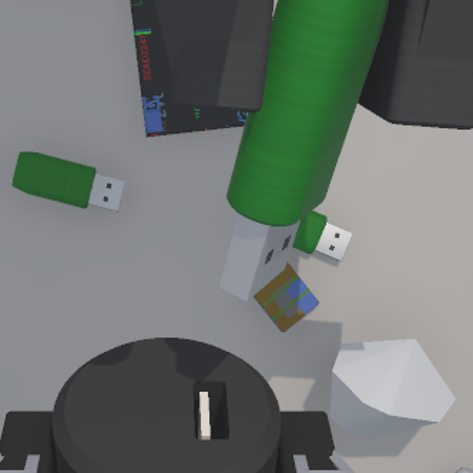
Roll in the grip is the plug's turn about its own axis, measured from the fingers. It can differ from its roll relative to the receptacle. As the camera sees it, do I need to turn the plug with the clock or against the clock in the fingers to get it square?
against
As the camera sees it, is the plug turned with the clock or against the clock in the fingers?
with
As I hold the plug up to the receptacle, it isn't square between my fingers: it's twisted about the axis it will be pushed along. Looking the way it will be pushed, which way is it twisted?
Clockwise
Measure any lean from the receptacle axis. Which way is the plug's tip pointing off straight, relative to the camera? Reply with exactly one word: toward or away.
toward
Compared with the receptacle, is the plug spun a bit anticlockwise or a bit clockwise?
clockwise
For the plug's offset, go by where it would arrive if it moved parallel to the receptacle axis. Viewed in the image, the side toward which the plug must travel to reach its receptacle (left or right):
Left
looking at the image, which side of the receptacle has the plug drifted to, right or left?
right
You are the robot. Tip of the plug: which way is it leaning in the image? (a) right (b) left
b
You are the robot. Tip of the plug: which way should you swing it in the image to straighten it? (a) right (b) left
a
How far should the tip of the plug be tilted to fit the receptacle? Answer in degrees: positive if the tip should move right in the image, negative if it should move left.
+11°
